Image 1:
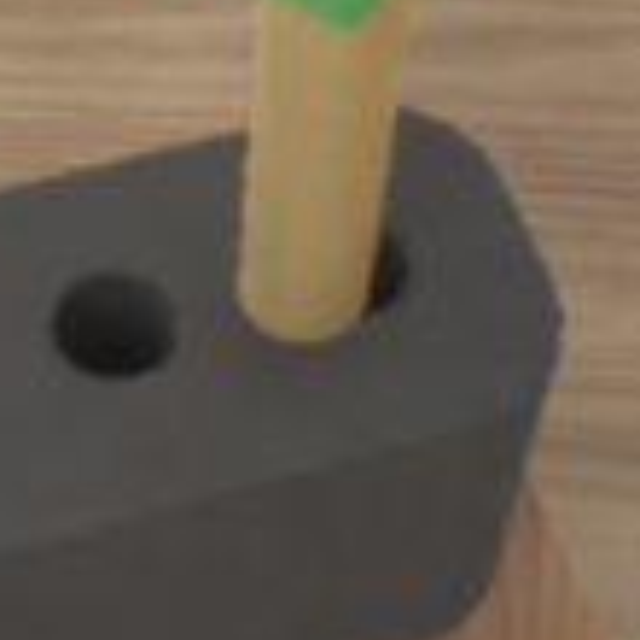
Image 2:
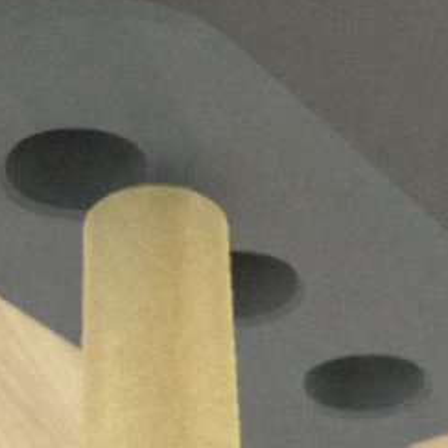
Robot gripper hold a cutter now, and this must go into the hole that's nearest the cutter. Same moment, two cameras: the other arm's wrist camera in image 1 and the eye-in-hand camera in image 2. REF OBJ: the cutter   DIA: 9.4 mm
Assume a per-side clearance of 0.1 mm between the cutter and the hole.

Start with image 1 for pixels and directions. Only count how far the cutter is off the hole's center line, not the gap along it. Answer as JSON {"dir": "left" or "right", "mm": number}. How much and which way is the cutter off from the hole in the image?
{"dir": "left", "mm": 2.8}
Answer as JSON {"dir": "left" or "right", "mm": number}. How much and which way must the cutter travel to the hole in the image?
{"dir": "right", "mm": 2.8}
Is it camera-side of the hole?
Yes.
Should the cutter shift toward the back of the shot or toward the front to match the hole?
Toward the back
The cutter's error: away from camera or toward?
Toward the camera.
